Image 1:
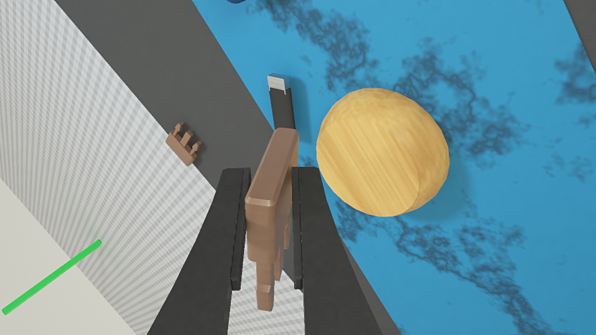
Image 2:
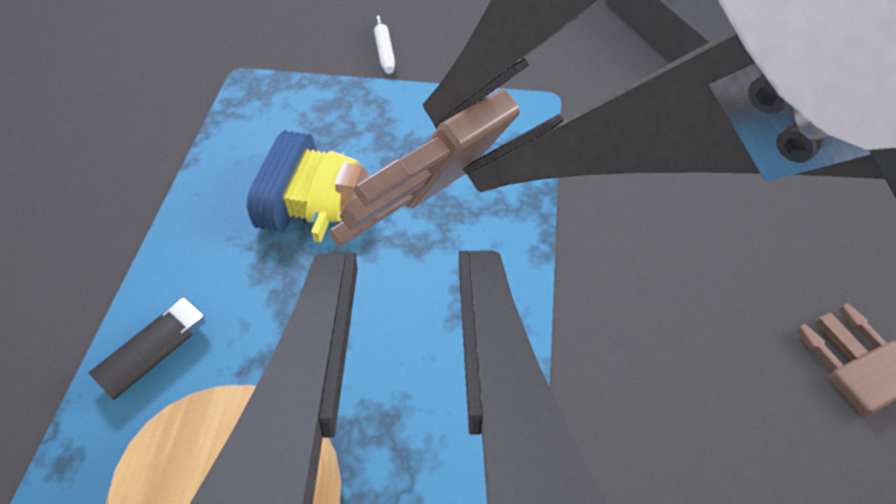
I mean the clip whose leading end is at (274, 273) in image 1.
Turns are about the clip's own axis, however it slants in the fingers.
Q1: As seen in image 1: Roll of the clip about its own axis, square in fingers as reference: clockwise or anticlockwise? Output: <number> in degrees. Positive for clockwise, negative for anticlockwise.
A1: +11
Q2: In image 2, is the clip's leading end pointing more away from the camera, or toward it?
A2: toward
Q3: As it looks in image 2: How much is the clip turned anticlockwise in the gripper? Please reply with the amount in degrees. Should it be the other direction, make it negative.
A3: +11
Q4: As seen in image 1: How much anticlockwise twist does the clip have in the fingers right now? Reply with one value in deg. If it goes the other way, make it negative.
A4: -11
